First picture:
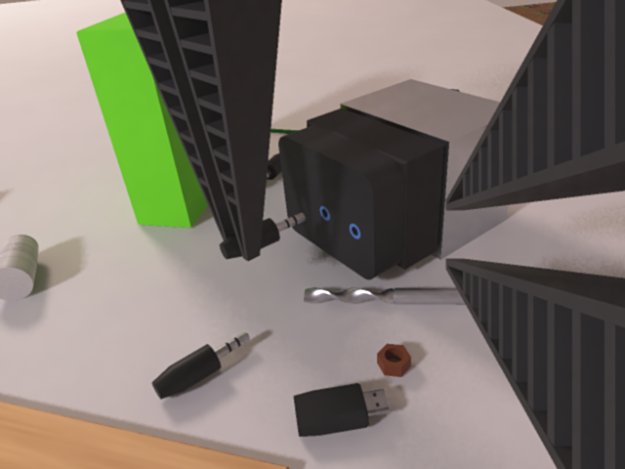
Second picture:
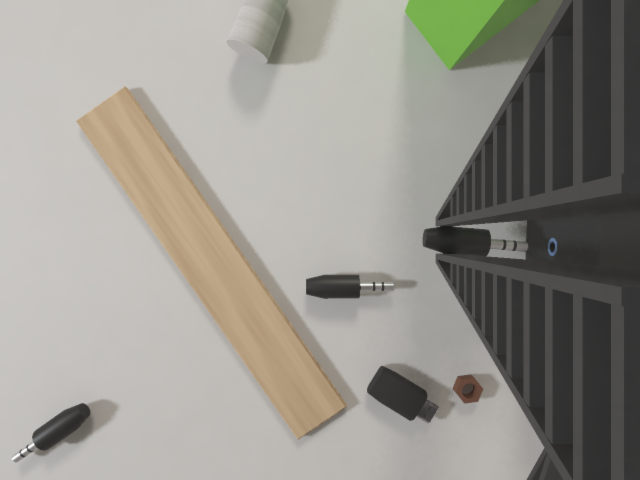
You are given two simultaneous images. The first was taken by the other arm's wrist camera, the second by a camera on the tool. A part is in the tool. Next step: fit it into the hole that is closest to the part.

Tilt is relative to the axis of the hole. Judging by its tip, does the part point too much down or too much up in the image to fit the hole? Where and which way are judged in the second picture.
down
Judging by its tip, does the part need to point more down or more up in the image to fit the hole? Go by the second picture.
up
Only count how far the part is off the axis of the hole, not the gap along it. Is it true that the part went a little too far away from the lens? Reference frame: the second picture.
No
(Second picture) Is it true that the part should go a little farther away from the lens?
Yes
